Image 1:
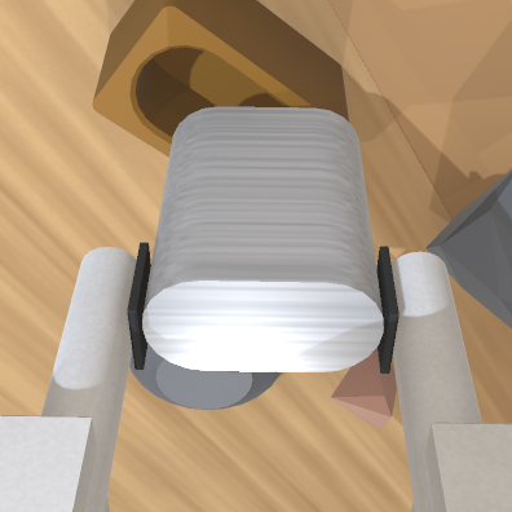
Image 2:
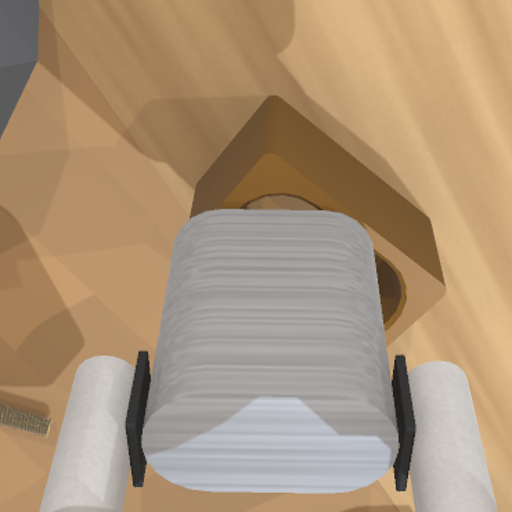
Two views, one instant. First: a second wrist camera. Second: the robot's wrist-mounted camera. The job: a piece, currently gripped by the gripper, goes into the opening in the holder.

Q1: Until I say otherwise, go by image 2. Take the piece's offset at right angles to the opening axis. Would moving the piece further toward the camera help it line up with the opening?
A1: No
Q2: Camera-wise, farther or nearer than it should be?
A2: Nearer
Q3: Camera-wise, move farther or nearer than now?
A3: Farther
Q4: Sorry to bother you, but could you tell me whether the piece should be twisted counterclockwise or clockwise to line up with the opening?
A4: Clockwise
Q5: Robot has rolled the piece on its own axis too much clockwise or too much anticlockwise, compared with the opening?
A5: anticlockwise
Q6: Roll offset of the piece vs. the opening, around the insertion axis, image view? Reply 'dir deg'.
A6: ccw 38.2
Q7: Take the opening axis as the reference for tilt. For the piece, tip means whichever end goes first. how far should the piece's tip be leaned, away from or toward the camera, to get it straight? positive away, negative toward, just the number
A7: +2.2°
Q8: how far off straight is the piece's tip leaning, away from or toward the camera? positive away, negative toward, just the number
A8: -2.2°
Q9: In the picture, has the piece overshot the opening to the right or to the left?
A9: It has overshot to the left.
